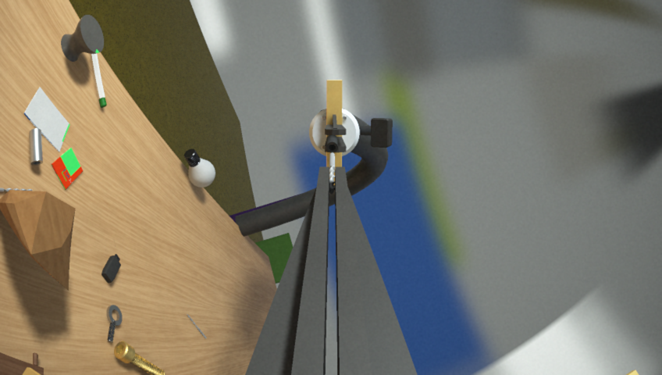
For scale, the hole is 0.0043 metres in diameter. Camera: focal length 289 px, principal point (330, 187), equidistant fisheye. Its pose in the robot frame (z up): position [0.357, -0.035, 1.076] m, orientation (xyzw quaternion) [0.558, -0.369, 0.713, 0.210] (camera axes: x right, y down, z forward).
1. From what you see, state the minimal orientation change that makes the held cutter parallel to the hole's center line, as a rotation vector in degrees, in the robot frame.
[0, 0, 0]
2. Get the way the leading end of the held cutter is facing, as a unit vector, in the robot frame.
[0.87, -0.45, 0.21]
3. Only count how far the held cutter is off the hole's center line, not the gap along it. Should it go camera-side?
Yes.
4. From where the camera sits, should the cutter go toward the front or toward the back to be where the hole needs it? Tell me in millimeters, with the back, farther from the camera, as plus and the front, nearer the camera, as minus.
-1.2 mm
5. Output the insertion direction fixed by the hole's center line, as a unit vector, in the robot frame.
[0.87, -0.45, 0.21]
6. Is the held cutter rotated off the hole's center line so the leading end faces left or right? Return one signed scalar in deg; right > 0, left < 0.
0
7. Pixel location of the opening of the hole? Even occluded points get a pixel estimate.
(332, 147)
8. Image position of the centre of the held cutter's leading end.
(332, 154)
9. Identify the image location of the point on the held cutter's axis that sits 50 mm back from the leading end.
(332, 185)
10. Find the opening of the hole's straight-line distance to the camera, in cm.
19.5 cm
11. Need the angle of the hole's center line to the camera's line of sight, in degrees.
15°
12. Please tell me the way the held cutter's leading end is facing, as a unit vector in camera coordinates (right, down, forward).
[0.00, -0.39, 0.92]
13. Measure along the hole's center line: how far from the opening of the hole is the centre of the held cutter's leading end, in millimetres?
Unclear at this size: probably 5 to 26 mm. A closer look would settle it.
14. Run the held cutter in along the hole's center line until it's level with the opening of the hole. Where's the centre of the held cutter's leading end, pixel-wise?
(332, 149)
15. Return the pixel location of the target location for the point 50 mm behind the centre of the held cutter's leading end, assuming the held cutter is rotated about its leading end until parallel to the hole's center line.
(332, 185)
